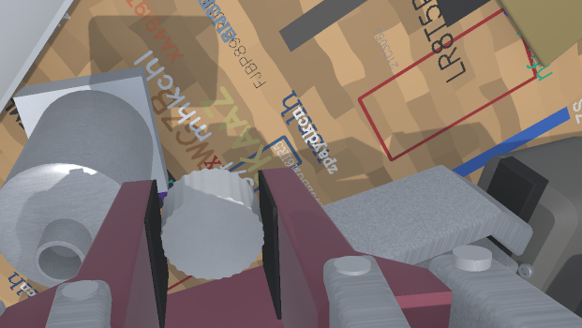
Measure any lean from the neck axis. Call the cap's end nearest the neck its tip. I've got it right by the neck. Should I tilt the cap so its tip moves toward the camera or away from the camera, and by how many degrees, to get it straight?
Tip away from the camera, 3°

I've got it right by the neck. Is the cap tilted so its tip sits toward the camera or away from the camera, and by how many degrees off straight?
Tip toward the camera, 3°

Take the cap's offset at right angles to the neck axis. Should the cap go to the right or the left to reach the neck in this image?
The left

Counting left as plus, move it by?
37.8 mm

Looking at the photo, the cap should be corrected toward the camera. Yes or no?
No

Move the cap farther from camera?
Yes

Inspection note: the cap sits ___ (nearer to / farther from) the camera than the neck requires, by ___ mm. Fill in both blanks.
Nearer to, 46.5 mm
